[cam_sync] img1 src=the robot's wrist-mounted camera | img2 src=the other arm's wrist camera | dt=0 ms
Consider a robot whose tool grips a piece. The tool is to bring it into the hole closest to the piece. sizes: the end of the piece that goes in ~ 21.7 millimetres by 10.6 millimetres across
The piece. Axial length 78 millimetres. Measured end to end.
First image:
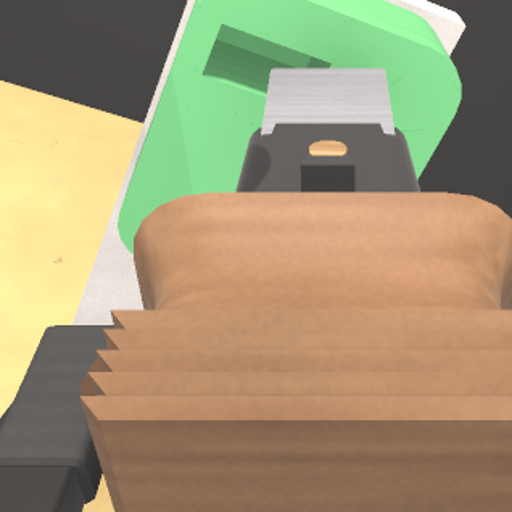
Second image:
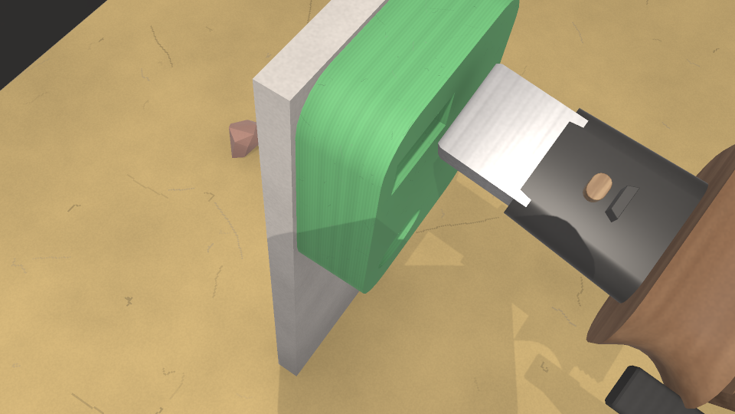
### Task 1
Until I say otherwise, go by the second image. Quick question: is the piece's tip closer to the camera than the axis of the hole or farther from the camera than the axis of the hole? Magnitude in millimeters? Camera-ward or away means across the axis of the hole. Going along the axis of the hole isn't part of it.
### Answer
6 mm farther

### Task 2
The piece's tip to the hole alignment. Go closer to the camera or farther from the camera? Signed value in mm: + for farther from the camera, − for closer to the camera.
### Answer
-6

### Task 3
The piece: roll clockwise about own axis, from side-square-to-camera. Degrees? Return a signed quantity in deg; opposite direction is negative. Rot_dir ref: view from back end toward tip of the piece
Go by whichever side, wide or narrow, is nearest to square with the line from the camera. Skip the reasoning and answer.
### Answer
+14.1

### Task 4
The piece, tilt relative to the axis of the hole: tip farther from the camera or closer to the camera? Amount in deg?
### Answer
2.8 degrees closer

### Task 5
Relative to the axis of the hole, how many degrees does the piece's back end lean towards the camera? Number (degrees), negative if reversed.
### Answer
-2.8

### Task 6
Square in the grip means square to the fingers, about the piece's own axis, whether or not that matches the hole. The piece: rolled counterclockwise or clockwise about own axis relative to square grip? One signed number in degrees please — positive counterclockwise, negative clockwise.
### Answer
0.0

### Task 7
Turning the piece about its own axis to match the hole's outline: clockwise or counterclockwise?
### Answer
Clockwise

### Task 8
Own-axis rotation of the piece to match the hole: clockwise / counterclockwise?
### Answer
Clockwise

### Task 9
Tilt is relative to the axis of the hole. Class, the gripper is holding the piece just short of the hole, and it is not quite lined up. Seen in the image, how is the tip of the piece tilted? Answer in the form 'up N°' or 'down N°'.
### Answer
up 4.8°

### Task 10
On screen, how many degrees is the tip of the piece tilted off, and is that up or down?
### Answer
4.8°, up
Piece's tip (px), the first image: [327, 90]
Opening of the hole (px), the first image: [266, 69]
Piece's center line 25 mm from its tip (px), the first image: [327, 171]
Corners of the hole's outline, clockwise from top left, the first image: [221, 23], [331, 63], [308, 111], [201, 75]
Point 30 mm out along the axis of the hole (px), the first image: [264, 152]
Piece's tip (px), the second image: [466, 109]
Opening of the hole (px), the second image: [423, 143]
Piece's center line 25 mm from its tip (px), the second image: [564, 176]
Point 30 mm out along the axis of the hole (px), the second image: [550, 217]
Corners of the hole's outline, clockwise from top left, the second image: [455, 92], [445, 125], [391, 195], [397, 165]
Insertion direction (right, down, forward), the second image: [-0.83, -0.51, 0.22]
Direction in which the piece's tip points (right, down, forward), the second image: [-0.80, -0.58, 0.16]
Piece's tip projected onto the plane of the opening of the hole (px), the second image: [453, 102]
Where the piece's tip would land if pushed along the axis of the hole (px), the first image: [326, 83]

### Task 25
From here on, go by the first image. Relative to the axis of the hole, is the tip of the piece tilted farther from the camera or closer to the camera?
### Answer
Closer

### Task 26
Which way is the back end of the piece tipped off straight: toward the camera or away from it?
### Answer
The back end is tipped away from the camera.
